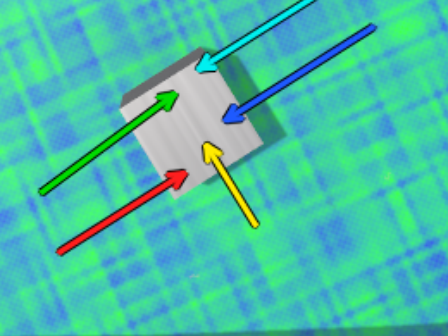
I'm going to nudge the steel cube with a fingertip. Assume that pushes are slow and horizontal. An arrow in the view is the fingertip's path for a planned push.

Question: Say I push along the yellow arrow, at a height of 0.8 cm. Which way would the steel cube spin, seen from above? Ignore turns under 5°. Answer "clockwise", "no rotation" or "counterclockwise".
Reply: no rotation
